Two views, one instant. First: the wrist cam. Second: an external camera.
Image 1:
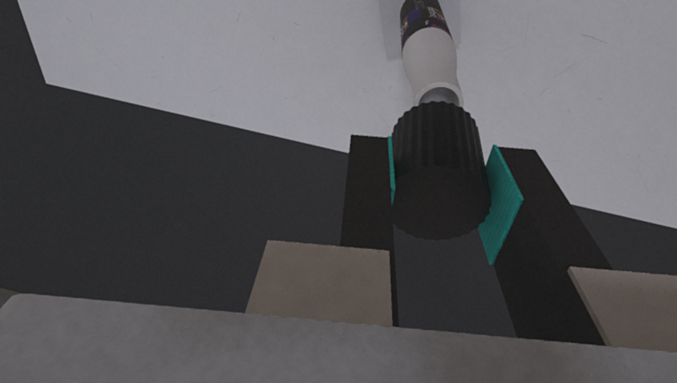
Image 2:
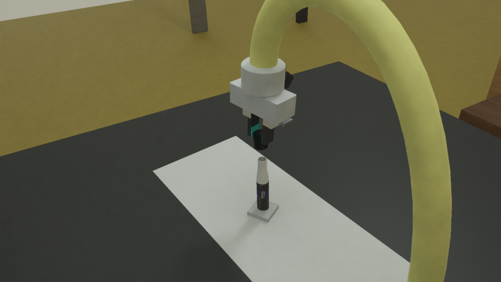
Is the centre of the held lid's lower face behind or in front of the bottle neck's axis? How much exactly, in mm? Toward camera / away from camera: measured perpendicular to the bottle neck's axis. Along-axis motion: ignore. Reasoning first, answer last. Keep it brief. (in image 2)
Image 2: leading end at (261, 146), bottle neck at (262, 159)
Image 1: leading end at (433, 138), bottle neck at (438, 105)
Let g be the gap along the axis, d the offset away from image 2's camera, and s the offset to the right in image 2
s ≈ -1.6 mm
In image 2 it looks 21.7 mm out along the axis: 0.81 g + 0.59 d = 21.7
In image 1 it looks 8.5 mm out along the axis: 0.47 g - 0.82 d - 0.33 s = 8.5
Solving: g = 23.9 mm, d = 4.0 mm
Final answer: behind, 4.0 mm
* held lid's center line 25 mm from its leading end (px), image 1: (435, 200)
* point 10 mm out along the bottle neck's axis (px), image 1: (441, 120)
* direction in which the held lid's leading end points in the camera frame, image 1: [0.16, -0.67, 0.72]
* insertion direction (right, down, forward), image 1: [0.11, -0.64, 0.76]
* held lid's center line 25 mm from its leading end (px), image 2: (259, 133)
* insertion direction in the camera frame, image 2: [0.03, 0.83, 0.55]
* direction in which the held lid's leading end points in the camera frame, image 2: [0.11, 0.83, 0.55]
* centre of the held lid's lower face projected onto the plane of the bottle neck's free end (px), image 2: (261, 157)
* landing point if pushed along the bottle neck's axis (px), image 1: (427, 99)
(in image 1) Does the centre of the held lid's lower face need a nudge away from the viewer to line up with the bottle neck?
yes
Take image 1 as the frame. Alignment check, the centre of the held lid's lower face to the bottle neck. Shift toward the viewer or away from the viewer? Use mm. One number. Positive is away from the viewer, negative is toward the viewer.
+3.0
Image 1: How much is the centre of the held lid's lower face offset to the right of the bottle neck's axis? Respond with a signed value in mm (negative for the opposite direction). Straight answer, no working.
-3.0
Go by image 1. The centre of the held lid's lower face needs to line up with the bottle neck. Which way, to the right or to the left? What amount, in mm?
right, 3.0 mm
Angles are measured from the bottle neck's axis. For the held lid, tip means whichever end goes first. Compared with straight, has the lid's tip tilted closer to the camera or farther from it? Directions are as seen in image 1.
Closer to the camera.
